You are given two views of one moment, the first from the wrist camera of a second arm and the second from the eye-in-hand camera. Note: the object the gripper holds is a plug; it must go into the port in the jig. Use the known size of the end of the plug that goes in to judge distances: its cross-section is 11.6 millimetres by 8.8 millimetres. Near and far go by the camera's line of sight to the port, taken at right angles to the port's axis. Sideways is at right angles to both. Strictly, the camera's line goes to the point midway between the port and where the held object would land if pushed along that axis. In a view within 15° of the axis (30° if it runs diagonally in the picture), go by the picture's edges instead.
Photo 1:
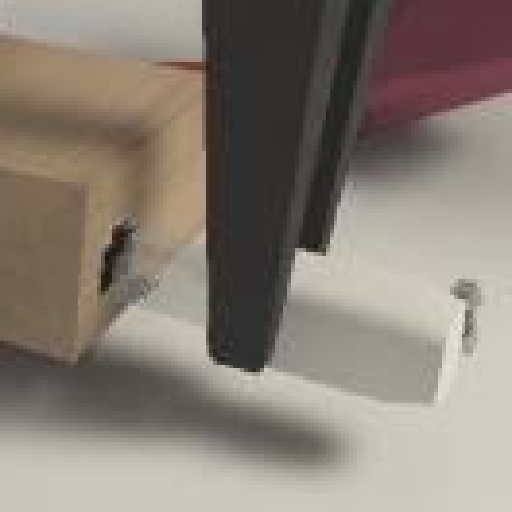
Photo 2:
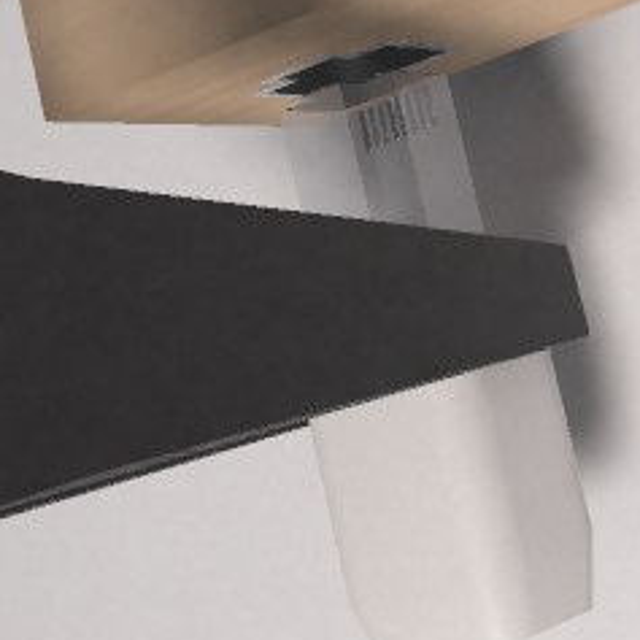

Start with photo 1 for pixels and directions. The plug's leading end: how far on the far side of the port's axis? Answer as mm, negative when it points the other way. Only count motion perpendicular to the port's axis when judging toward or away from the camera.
-0.1
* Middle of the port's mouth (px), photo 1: [116, 259]
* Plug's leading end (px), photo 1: [126, 265]
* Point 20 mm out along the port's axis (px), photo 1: [248, 295]
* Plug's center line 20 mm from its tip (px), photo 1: [259, 301]
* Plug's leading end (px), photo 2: [363, 91]
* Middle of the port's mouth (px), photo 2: [358, 71]
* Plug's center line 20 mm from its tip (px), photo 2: [418, 325]
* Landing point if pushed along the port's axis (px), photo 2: [358, 72]
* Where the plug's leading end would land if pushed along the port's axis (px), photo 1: [116, 262]
